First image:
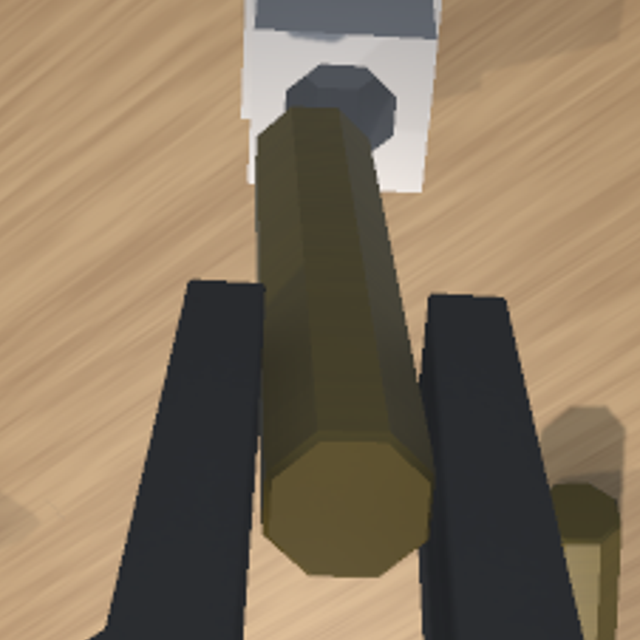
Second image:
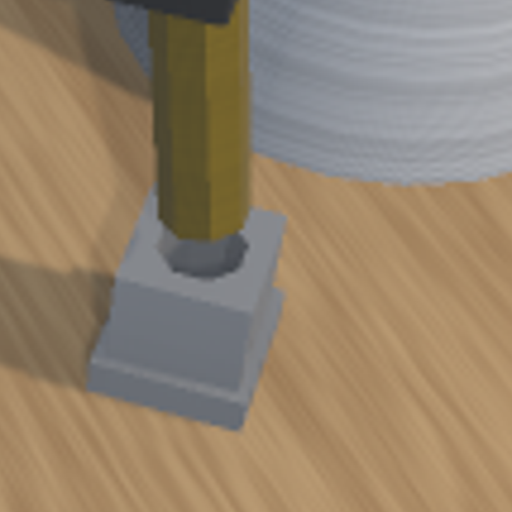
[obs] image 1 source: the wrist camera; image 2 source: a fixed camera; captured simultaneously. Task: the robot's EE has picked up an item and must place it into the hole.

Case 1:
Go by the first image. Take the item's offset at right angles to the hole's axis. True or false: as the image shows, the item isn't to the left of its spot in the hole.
False
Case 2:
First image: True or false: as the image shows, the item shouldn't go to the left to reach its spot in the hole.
True
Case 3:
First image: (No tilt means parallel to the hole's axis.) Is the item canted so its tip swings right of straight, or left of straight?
Left
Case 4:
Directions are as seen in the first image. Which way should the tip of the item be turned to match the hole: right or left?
Right
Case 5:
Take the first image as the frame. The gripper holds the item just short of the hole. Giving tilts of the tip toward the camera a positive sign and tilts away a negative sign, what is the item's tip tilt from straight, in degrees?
-9°
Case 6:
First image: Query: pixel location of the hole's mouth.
(339,113)
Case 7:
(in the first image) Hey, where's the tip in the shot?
(311,157)
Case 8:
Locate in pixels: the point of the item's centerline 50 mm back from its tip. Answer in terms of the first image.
(336,385)
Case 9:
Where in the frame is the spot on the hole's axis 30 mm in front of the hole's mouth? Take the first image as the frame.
(338,255)
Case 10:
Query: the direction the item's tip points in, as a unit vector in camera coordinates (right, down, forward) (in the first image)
[-0.03, -0.33, 0.94]
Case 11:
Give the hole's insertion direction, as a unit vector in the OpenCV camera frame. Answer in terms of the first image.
[0.03, -0.47, 0.88]
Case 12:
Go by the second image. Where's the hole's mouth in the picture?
(202,246)
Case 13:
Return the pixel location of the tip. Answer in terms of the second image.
(204,214)
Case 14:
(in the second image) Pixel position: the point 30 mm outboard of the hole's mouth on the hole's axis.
(224,109)
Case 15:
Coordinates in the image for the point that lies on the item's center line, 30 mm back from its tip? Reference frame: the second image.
(199,59)
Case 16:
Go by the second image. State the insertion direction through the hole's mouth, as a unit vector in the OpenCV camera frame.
[0.01, 0.61, 0.79]
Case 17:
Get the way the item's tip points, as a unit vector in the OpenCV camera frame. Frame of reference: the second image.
[0.13, 0.69, 0.72]
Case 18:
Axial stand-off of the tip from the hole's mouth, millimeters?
10.5 mm
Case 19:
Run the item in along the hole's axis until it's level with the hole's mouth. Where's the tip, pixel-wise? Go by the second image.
(197,260)
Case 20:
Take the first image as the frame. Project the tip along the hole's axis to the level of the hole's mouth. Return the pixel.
(313,112)
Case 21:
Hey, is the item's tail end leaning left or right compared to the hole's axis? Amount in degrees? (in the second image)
Left, 8 degrees
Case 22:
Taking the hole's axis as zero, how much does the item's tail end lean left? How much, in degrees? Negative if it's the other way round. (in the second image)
8
